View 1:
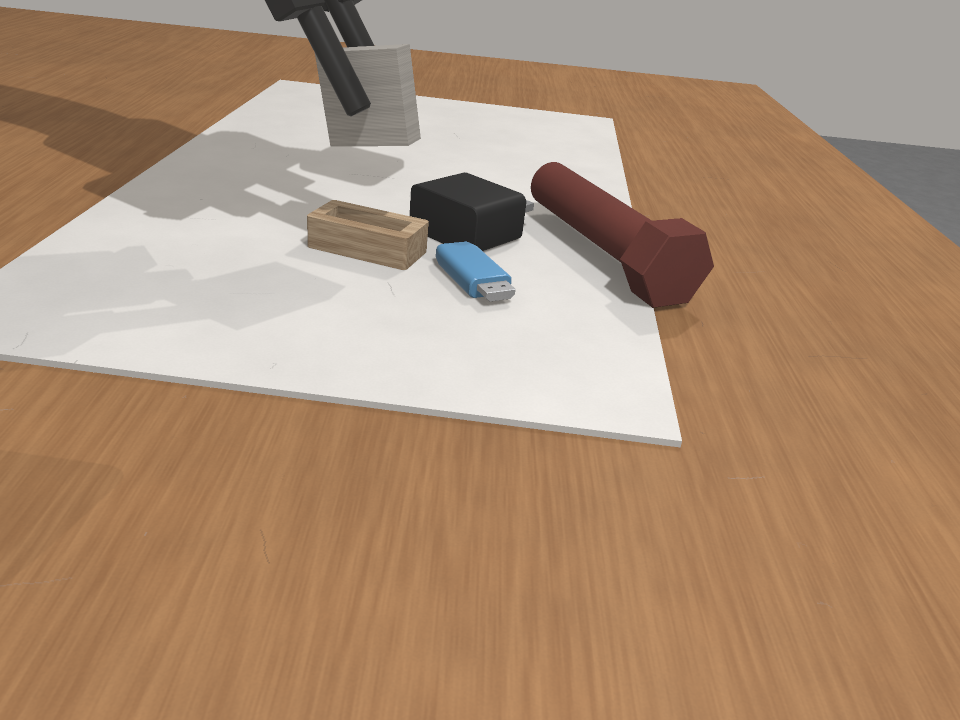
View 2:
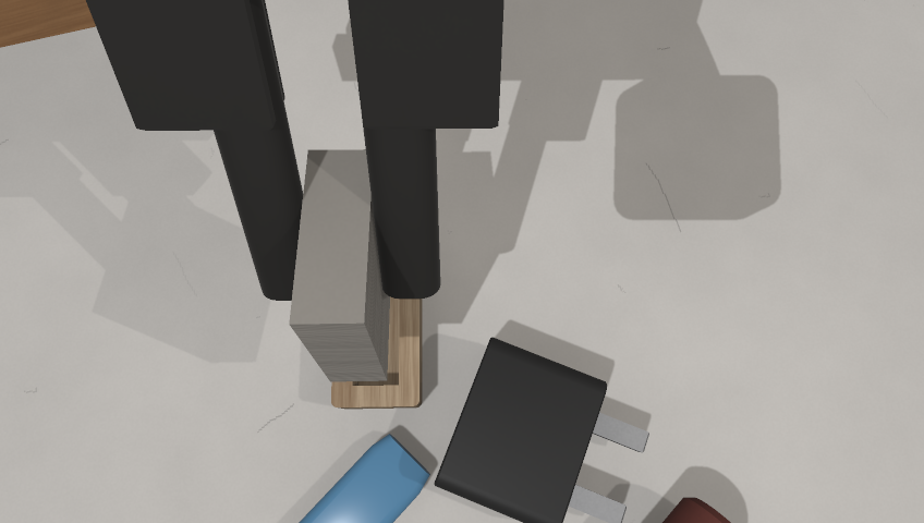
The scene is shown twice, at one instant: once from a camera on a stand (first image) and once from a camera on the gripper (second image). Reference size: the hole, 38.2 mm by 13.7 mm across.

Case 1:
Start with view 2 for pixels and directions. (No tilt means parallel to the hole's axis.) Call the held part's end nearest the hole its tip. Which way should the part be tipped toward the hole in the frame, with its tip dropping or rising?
rising
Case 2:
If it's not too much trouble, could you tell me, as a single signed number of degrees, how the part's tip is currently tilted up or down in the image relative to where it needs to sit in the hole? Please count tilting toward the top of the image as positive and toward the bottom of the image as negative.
-11°
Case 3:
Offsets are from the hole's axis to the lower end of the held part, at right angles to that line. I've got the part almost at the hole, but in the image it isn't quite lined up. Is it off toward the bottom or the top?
bottom
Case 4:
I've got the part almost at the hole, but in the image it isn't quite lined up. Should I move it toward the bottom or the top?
top
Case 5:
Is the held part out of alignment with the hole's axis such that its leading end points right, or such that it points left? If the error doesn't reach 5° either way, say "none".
none
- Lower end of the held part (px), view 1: (375, 142)
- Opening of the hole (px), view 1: (368, 218)
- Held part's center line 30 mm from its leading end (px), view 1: (365, 71)
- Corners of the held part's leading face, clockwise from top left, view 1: (330, 146), (344, 139), (420, 138), (408, 145)
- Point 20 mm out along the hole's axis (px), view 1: (369, 176)
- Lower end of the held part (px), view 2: (362, 306)
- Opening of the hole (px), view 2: (376, 322)
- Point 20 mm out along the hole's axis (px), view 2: (367, 310)
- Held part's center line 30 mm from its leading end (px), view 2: (342, 252)
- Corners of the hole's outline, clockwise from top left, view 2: (356, 261), (399, 261), (398, 385), (352, 385)
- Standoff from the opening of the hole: 35 mm
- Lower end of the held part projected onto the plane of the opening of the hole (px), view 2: (379, 328)
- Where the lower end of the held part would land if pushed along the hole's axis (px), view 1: (373, 218)
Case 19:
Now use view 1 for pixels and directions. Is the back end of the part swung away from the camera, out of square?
Yes
